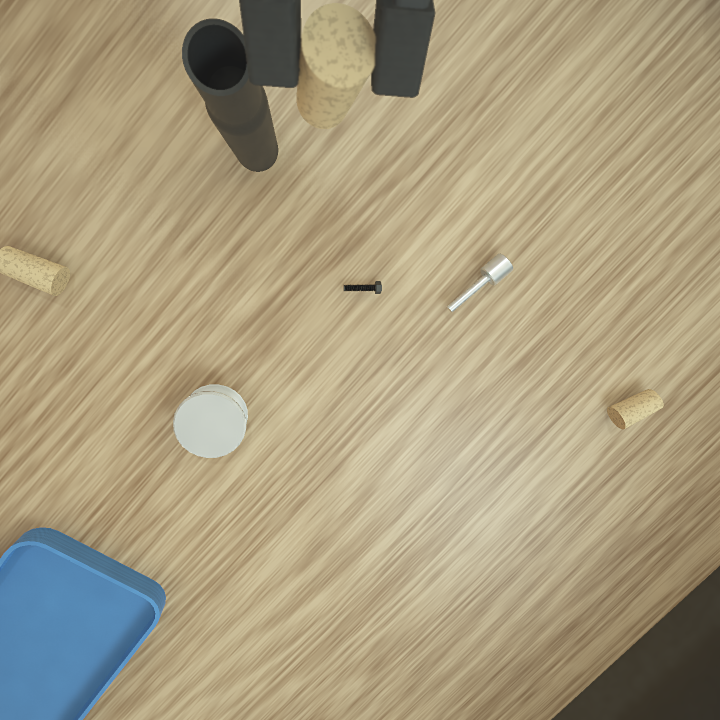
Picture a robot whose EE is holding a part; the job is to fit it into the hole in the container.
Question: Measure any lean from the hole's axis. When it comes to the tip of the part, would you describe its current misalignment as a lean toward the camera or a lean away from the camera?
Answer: Toward
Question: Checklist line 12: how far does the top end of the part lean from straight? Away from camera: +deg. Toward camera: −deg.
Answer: 4°
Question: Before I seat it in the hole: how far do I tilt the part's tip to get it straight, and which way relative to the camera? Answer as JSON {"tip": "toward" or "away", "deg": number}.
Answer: {"tip": "away", "deg": 4}
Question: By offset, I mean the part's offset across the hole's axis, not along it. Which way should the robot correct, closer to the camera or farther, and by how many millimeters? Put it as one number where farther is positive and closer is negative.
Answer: +17.5 mm
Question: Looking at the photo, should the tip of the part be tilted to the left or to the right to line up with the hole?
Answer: To the right.
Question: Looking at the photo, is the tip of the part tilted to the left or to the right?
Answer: To the left.
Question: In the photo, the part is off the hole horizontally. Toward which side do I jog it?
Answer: The left side
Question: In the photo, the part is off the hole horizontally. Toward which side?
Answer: The right side
